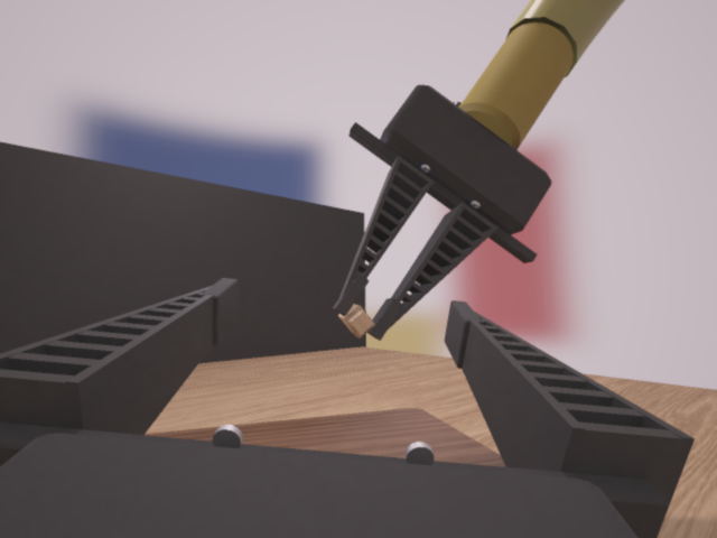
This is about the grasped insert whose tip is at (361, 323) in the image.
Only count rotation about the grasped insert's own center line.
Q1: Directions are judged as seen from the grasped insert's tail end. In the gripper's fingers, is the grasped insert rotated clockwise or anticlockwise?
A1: anticlockwise
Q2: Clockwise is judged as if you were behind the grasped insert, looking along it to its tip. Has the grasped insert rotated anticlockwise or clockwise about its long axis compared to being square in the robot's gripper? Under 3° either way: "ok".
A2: anticlockwise
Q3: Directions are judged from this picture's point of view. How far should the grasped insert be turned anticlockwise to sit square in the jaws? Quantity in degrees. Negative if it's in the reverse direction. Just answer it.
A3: 15
